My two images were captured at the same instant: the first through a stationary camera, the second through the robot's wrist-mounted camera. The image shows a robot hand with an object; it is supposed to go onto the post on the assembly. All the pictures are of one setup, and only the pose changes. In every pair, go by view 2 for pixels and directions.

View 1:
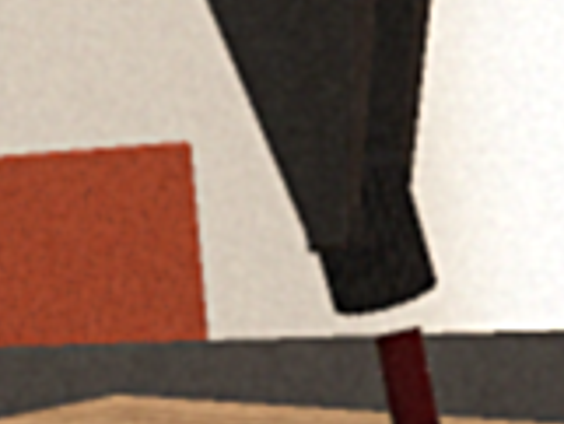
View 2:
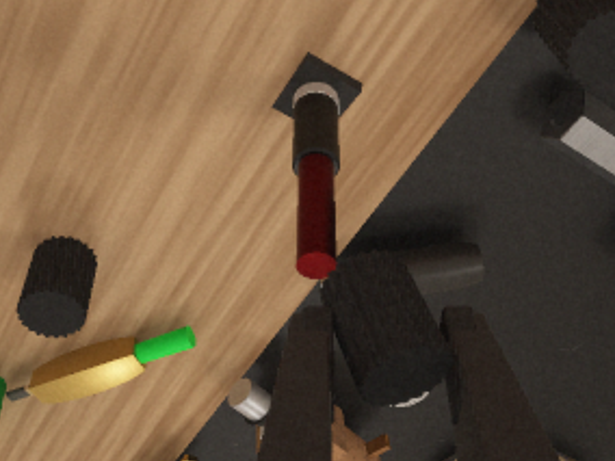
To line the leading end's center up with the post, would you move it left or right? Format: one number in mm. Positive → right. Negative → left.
-8.8
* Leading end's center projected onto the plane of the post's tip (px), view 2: (361, 260)

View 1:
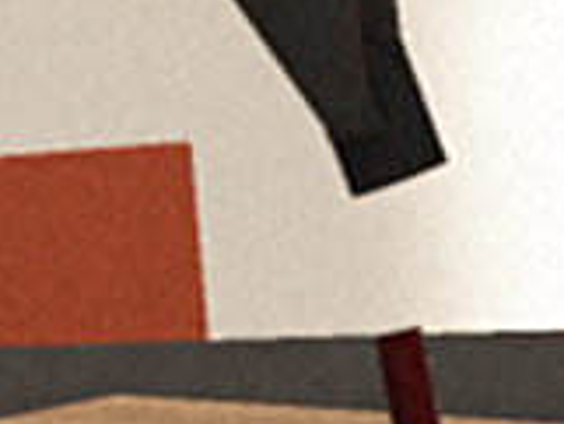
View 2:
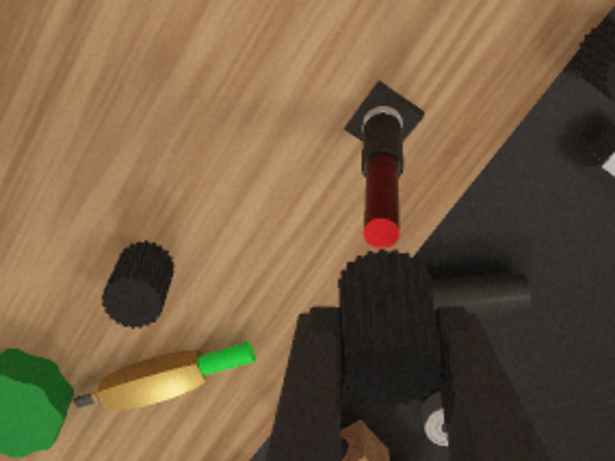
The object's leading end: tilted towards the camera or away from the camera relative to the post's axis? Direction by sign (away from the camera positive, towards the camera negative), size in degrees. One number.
-9
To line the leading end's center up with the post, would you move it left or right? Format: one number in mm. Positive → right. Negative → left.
-0.6
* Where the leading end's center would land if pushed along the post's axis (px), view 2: (384, 212)

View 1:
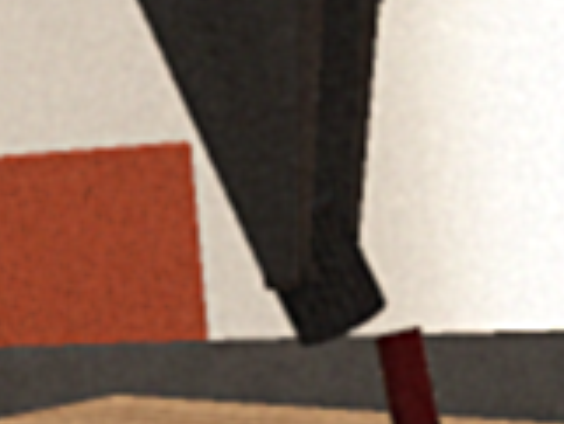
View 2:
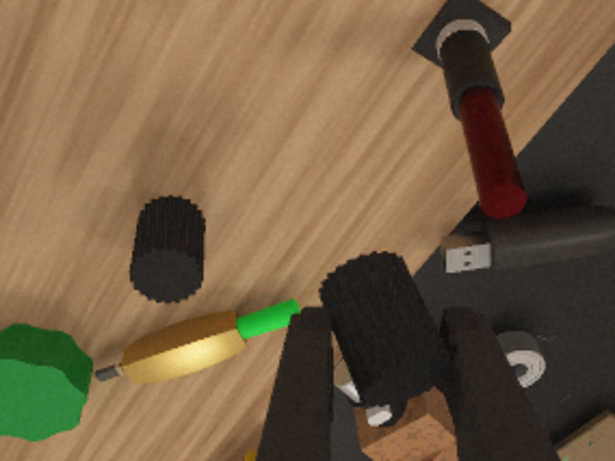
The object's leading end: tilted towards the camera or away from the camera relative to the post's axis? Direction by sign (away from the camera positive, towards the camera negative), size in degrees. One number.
-13
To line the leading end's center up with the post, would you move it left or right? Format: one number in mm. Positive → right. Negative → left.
+27.1
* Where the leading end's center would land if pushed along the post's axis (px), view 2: (361, 264)

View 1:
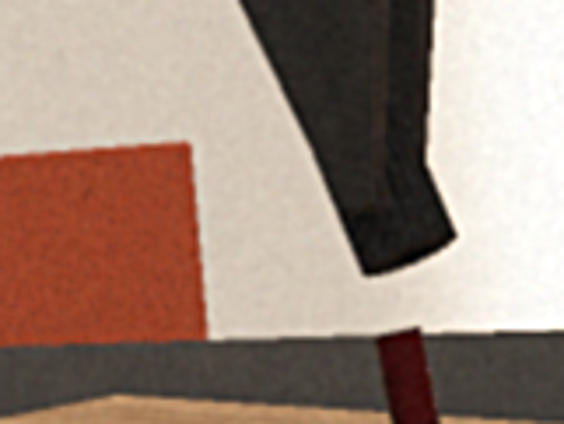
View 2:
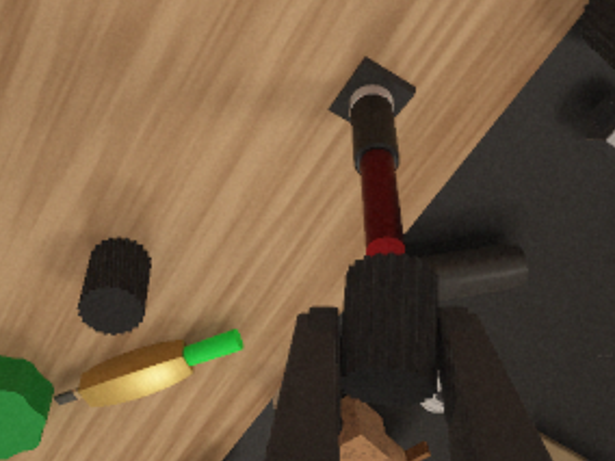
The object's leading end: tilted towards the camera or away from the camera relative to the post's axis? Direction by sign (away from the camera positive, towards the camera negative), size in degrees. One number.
-12
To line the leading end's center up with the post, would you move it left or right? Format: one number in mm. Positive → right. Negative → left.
-0.7
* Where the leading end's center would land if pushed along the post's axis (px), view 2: (387, 234)

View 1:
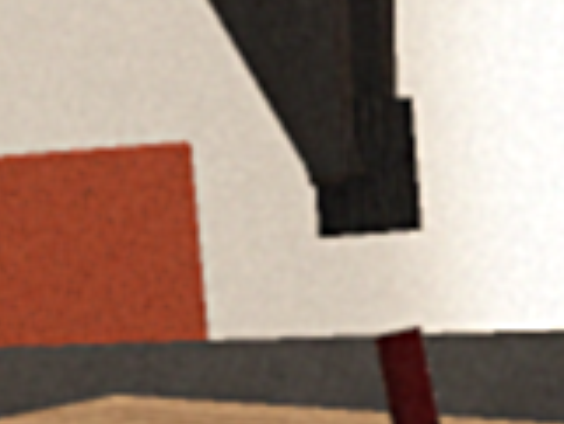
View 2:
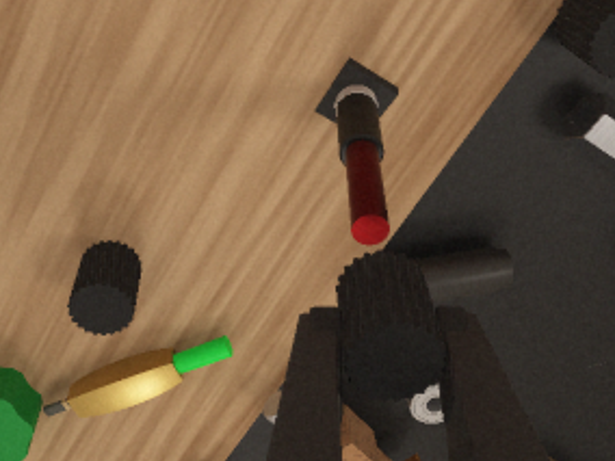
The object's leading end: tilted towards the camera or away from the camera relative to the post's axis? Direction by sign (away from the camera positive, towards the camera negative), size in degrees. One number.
+8
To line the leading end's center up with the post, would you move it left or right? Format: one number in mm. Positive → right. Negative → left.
-0.7
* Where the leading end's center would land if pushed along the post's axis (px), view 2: (374, 234)
